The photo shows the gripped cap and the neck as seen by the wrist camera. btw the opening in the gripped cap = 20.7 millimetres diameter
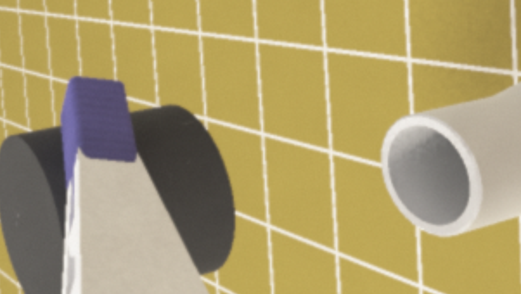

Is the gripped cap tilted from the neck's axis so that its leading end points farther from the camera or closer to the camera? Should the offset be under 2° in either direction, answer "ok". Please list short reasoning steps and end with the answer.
If it were straight, the gripped cap would be seen about 58° from end-on
It's seen about 62° from end-on
Its tail end leans 62 - 58 = 4° farther from the camera, so its leading end points closer to the camera
Answer: closer
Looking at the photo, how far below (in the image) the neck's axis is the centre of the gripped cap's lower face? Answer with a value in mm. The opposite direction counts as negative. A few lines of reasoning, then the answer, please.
Leading end at (187, 187), neck at (426, 174)
Gap along the axis ≈ 43.7 mm
Pushed straight on, it lands at (417, 134)
Its miss has a component of 42.1 px up in the image
Scale that way ≈ 6.59 px/mm
Offset = 42.1 / 6.59 = 6.4 mm
Answer: -6.4
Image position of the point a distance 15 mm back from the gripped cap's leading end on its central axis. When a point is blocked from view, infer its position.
(90, 209)
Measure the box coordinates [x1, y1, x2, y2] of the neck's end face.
[379, 114, 480, 236]
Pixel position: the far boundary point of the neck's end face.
(384, 184)
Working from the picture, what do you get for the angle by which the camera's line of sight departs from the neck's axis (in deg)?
45
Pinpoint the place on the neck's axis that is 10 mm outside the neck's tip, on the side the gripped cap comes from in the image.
(379, 187)
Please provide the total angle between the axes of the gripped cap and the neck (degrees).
4
